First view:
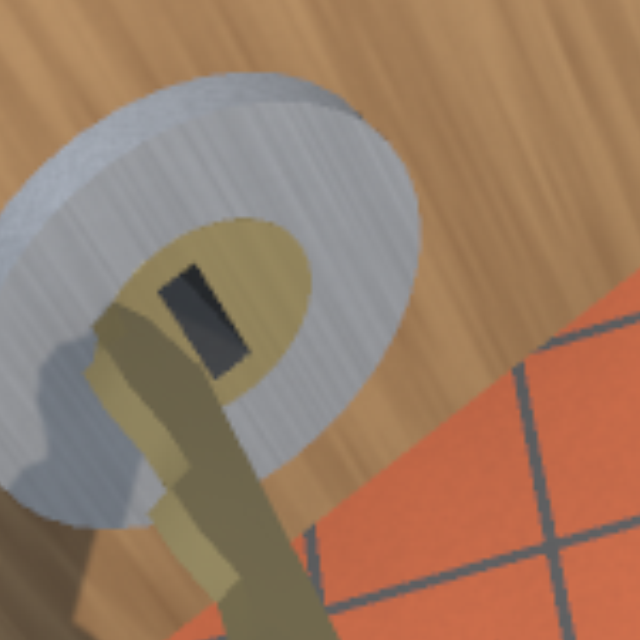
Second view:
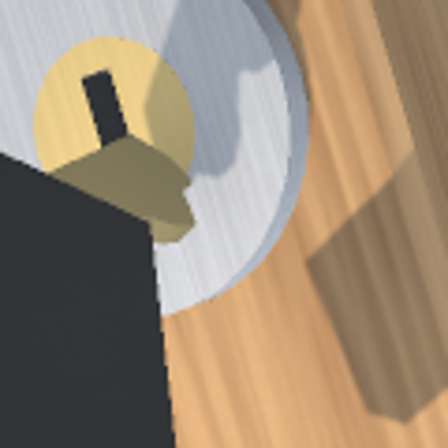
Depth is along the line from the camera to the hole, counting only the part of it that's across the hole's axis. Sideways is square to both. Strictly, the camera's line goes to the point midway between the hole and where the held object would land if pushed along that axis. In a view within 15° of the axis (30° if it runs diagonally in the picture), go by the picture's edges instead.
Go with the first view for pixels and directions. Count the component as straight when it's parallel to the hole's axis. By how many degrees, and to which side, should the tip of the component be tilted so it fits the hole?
9.8° to the left
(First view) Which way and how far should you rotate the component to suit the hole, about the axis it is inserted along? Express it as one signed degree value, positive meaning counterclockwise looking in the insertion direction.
-24.8°
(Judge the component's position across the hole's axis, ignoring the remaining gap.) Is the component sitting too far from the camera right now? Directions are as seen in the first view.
No
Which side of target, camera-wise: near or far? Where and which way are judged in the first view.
Near.
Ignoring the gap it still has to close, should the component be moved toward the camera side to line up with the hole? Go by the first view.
No
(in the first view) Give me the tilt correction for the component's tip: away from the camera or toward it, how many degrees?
Toward the camera, 5.8°
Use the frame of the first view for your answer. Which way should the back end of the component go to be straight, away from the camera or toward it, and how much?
Away from the camera, 5.8 degrees.
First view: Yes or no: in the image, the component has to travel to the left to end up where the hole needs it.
No
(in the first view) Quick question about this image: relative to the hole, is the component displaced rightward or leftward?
It's displaced leftward.
